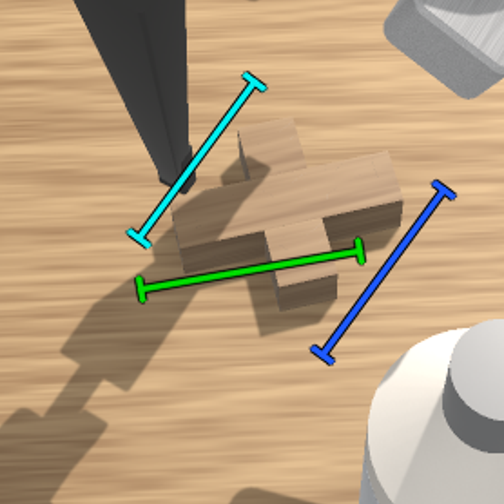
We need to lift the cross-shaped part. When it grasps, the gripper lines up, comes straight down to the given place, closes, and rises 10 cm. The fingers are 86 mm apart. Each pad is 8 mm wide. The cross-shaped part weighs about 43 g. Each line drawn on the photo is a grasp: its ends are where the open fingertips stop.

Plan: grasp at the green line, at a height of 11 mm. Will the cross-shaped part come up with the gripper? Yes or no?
Yes
